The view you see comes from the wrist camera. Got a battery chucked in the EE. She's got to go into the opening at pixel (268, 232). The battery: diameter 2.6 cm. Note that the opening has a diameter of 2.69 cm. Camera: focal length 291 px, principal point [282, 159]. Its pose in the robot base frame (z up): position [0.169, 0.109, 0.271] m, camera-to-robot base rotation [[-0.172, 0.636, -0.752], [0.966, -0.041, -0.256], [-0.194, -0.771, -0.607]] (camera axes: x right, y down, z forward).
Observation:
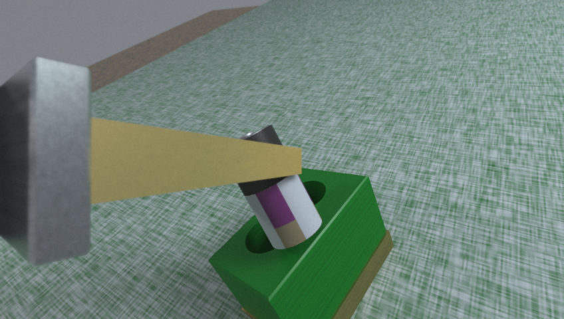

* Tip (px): [297, 232]
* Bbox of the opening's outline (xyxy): [245, 215, 292, 253]
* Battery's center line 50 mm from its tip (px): [245, 137]
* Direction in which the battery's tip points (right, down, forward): [0.46, 0.87, 0.14]
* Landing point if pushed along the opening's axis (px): [301, 239]
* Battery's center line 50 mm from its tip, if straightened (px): [251, 141]
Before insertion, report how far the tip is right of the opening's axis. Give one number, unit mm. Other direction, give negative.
+12.6
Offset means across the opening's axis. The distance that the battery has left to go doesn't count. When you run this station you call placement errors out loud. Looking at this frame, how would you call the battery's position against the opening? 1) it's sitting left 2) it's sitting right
2
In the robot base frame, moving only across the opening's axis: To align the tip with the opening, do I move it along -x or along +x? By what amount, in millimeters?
-x, 7.6 mm
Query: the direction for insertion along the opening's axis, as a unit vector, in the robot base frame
[0.13, 0.23, -0.96]
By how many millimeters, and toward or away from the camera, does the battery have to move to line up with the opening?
17.3 mm away from the camera.
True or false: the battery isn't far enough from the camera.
True
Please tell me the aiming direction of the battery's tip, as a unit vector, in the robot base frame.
[0.37, 0.38, -0.85]
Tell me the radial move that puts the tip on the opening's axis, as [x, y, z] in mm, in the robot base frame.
[-7.6, -19.2, -5.6]
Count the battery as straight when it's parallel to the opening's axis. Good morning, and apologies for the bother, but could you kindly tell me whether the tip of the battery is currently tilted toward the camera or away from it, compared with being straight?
Toward
